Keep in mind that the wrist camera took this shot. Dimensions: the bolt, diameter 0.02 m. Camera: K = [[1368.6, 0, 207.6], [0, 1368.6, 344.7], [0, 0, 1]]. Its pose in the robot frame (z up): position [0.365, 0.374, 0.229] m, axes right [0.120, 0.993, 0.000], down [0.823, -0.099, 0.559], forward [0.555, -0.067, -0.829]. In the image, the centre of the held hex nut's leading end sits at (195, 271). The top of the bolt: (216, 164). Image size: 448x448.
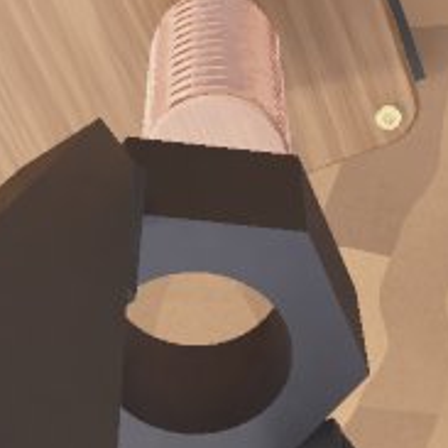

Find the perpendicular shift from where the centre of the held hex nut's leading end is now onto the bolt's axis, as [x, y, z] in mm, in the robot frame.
[0.3, 2.5, 0.0]
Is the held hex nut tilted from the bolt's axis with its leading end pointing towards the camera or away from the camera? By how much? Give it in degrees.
0 deg
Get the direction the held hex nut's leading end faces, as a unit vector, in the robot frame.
[-0.01, 0.00, -1.00]
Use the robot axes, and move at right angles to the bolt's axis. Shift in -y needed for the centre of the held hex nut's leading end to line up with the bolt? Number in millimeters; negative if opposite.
-2.5
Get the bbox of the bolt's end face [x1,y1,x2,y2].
[147, 99, 286, 225]
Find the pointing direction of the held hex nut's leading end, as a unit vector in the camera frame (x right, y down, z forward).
[0.00, -0.56, 0.83]
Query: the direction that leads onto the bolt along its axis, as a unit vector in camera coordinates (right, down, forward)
[0.00, -0.56, 0.83]
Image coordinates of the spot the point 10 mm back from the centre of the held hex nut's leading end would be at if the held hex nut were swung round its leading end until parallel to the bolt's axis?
(195, 319)
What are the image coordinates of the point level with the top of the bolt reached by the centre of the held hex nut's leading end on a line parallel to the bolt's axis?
(197, 164)
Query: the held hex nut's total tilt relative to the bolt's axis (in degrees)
0
